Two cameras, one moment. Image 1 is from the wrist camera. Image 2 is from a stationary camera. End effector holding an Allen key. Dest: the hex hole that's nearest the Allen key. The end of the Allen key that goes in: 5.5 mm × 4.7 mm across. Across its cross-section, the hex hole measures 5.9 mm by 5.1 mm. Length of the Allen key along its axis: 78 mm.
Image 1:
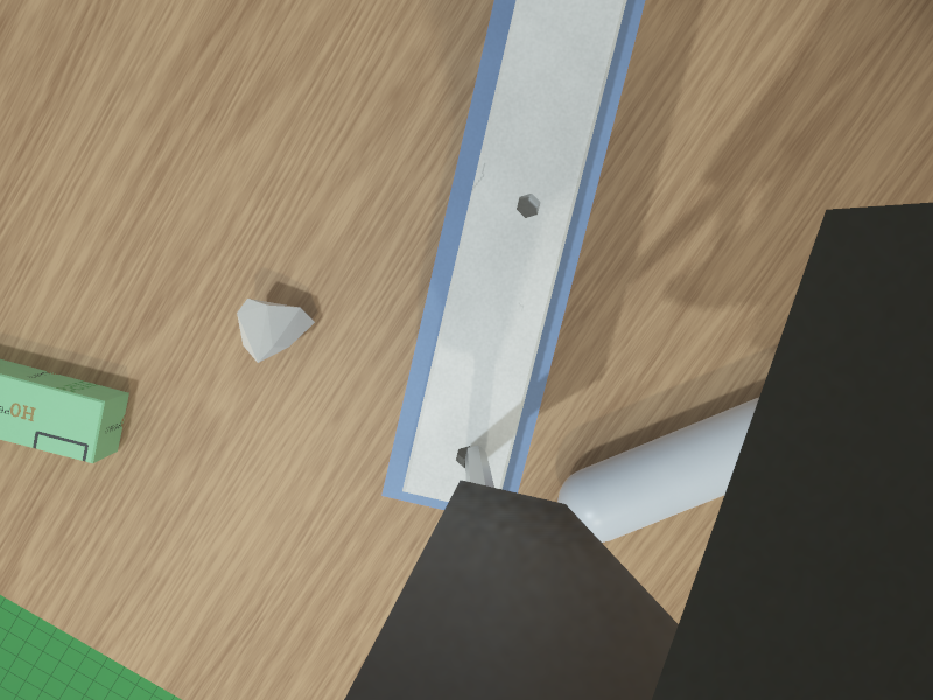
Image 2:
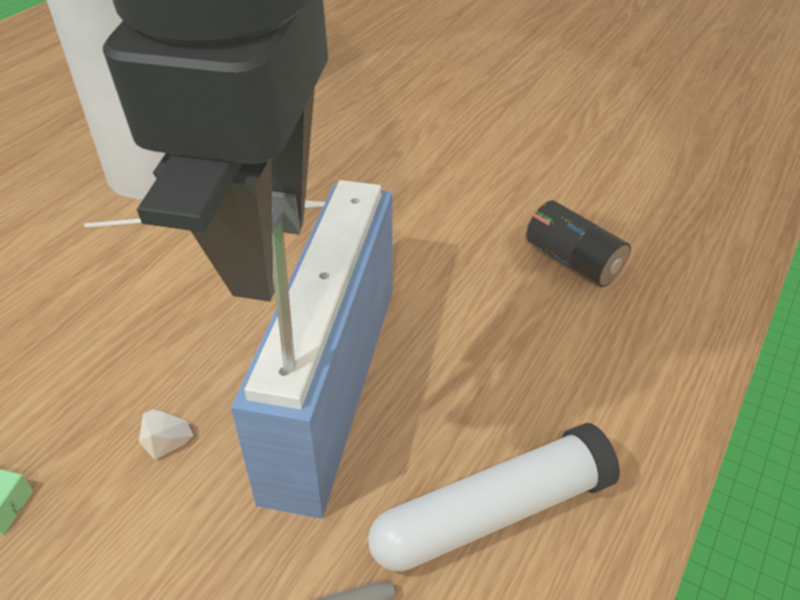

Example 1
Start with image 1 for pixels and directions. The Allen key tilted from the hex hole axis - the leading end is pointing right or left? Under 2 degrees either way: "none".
none
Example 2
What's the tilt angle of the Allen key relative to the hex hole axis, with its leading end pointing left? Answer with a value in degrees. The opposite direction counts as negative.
1
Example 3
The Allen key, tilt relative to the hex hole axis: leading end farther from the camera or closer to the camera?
farther
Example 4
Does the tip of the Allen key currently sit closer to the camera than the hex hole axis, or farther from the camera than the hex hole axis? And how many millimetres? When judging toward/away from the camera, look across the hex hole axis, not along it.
closer, 0.9 mm
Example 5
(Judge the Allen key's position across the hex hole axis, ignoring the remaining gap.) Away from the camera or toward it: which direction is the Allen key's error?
Toward the camera.
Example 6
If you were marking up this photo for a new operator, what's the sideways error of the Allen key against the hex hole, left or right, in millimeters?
Right, 2.1 mm
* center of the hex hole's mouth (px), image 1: (467, 457)
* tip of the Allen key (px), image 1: (475, 455)
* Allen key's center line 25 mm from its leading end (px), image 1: (479, 481)
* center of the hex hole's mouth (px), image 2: (284, 371)
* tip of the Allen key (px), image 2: (289, 367)
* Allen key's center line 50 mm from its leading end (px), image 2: (280, 273)
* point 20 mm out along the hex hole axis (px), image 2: (279, 339)
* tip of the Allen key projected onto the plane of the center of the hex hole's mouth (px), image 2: (289, 369)
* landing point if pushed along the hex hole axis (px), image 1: (475, 453)
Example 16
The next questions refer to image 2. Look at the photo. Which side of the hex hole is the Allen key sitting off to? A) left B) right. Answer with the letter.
B
